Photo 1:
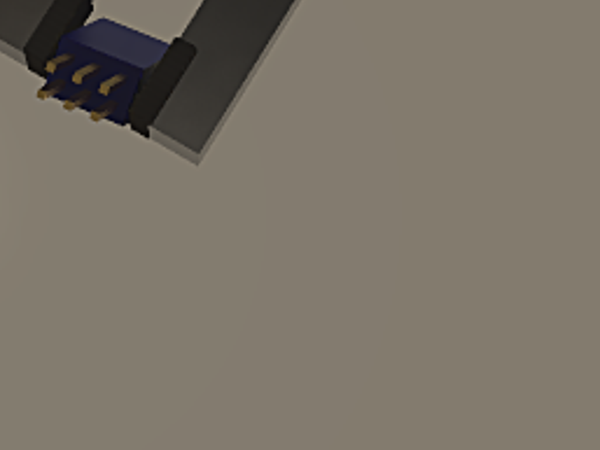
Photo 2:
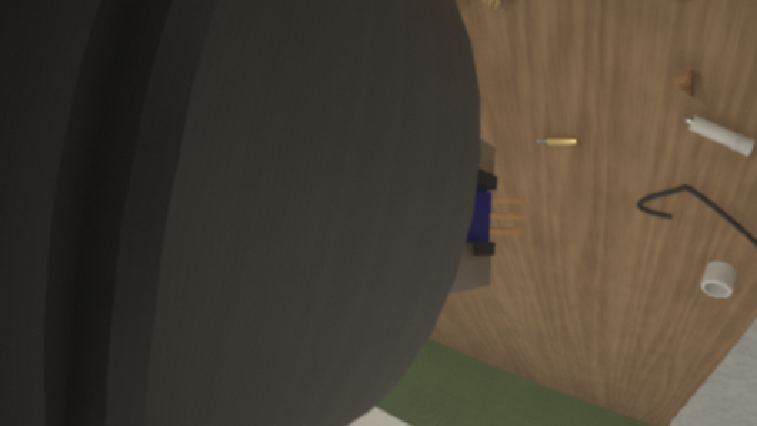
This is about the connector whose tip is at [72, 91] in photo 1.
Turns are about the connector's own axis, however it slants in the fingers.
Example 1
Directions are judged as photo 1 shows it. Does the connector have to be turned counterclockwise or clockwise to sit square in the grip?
clockwise
